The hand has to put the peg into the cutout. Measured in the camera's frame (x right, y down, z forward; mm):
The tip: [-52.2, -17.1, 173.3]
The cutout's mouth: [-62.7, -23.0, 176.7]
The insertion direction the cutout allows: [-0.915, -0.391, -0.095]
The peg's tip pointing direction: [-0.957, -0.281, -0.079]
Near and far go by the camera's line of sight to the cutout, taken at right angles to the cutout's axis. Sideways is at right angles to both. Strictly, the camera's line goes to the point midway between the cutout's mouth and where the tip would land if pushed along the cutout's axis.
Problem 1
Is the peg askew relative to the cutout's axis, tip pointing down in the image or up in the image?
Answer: down
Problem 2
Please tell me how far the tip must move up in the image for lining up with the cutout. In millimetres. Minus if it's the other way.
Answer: +1.4
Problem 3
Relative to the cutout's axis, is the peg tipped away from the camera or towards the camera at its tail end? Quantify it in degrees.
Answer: 1.1° towards
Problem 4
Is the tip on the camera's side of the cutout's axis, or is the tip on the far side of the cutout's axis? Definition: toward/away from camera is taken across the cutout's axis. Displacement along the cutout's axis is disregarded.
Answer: camera's side
